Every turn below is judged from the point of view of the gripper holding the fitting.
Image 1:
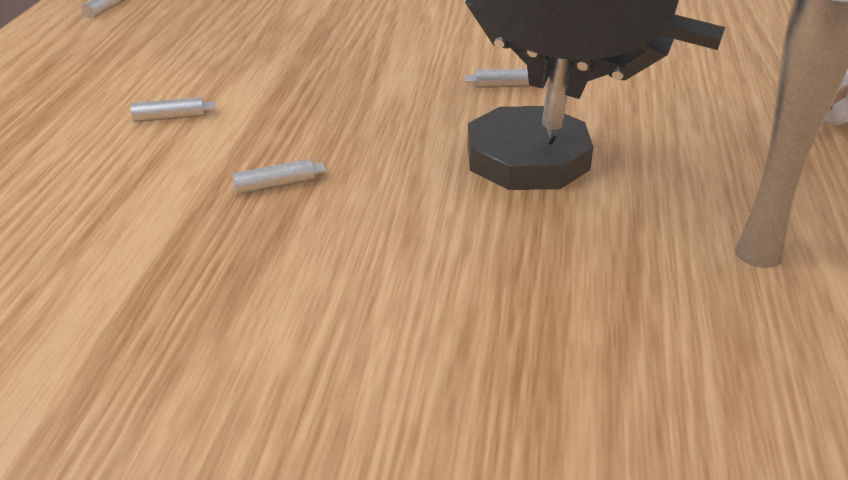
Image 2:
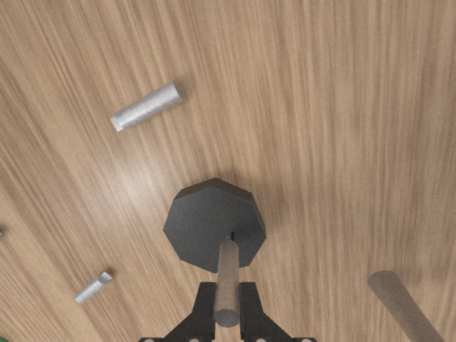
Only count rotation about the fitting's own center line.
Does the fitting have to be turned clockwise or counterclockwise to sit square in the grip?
Clockwise

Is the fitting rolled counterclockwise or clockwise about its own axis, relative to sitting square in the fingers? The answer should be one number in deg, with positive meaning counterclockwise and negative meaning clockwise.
27
